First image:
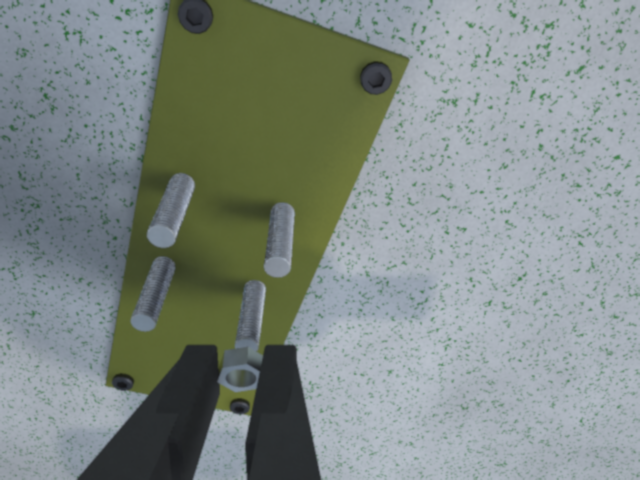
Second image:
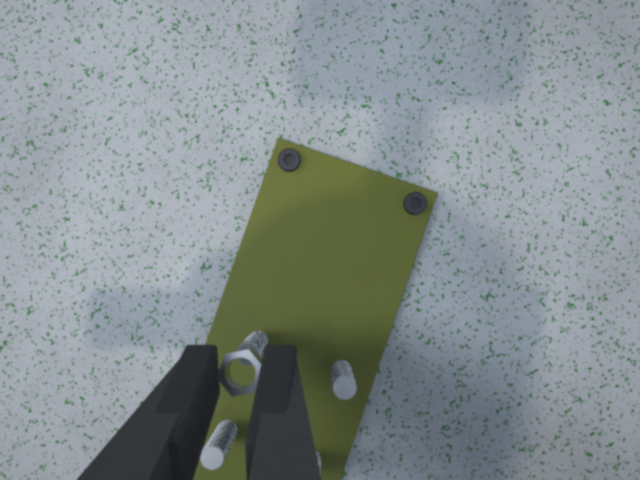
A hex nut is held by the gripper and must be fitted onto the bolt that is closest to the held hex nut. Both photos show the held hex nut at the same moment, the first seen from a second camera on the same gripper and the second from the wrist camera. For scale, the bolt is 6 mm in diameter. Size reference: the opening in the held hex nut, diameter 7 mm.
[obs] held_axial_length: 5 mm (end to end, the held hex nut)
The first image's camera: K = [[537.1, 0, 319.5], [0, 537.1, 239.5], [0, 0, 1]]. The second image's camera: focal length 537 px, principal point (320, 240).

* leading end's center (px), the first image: (242, 359)
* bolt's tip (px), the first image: (246, 347)
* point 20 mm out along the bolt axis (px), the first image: (236, 417)
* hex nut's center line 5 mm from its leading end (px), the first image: (241, 378)
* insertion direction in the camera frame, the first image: [0.00, -0.59, 0.80]
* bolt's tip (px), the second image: (248, 354)
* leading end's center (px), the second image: (244, 370)
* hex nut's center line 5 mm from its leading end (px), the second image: (240, 373)
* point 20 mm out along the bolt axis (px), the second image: (235, 370)
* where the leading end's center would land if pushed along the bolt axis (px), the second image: (248, 365)
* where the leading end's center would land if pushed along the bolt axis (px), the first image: (245, 339)
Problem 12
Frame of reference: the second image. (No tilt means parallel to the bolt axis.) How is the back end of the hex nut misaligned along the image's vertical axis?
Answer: Tilted up
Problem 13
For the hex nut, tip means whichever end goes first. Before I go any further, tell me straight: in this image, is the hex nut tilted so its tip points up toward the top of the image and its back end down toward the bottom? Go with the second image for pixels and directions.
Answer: No
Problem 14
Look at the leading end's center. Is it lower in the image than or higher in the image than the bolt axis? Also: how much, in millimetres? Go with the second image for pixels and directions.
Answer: 3 mm lower
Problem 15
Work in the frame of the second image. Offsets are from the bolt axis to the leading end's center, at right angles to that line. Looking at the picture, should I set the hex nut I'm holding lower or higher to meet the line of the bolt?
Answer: higher
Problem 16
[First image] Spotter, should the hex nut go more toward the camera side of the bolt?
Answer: No
